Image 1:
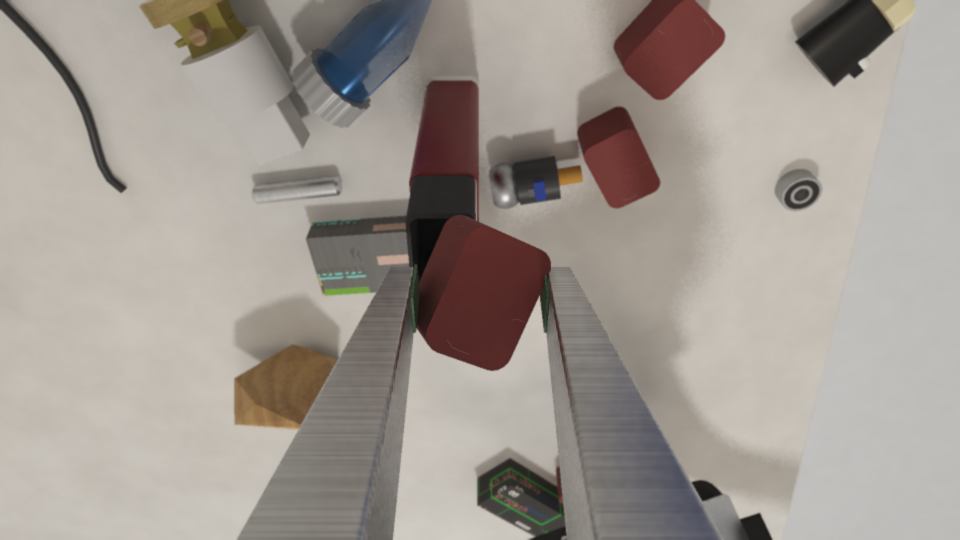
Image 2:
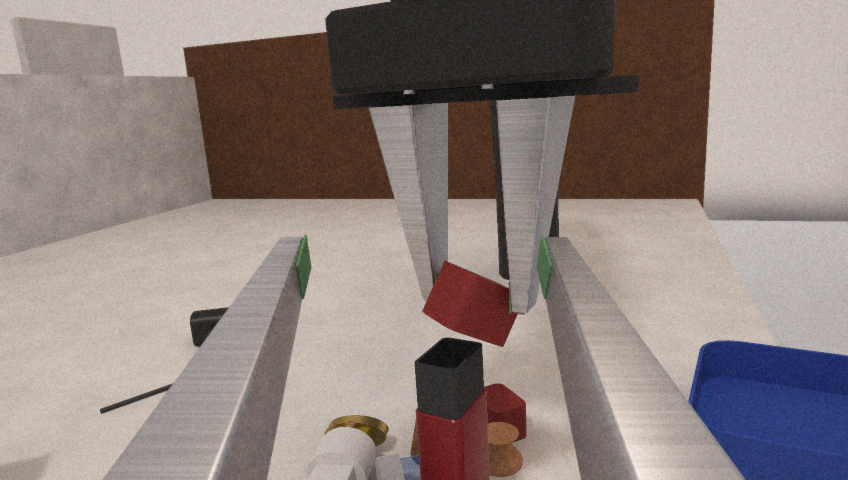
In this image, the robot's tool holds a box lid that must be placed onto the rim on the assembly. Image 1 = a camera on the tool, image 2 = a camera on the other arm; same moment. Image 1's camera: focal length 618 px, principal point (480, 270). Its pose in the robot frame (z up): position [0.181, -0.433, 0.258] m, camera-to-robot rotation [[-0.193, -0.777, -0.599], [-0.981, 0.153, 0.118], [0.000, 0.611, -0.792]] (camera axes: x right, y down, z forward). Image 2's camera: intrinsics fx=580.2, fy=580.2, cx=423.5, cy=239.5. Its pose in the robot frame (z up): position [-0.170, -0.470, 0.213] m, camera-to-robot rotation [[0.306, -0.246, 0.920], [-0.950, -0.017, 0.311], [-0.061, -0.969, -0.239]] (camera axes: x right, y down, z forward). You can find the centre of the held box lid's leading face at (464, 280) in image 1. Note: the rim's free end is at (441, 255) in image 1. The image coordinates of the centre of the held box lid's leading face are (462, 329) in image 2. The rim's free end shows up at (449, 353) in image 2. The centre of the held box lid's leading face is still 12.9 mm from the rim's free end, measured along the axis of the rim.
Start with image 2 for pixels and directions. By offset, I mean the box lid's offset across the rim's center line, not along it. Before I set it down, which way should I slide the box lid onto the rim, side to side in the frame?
Left
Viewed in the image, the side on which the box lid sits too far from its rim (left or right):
Right
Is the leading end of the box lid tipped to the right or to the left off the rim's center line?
left
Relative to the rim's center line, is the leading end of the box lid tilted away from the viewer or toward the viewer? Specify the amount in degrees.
14.8 deg toward
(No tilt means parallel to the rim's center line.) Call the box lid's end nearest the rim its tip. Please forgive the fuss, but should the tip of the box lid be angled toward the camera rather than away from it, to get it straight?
No
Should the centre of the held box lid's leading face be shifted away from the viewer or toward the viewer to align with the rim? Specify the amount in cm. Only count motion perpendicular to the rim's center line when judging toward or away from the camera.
0.33 cm away
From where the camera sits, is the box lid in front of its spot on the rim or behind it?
in front
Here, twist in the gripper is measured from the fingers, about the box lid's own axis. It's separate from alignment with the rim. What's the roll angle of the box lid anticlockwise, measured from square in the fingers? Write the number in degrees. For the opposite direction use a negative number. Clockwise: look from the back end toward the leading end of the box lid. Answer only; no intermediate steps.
-25.2
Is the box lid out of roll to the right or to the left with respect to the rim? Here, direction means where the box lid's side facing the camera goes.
left
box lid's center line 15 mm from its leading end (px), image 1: (478, 291)
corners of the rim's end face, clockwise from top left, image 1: (404, 213), (475, 213), (475, 293), (411, 293)
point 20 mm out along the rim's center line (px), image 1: (438, 295)
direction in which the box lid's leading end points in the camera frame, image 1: [-0.30, -0.20, 0.93]
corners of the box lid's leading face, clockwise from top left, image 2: (417, 309), (474, 328), (507, 349), (449, 329)
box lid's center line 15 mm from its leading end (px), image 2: (476, 298)
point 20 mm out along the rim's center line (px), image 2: (447, 312)
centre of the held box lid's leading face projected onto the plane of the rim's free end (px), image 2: (464, 355)
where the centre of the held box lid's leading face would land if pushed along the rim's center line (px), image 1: (465, 255)
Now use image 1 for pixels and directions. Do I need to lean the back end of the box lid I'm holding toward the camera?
No.
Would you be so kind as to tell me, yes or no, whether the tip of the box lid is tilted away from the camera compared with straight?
Yes
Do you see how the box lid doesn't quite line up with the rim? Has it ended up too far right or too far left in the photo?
It's ended up too far right.
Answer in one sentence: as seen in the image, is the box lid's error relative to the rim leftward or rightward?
Its error is rightward.
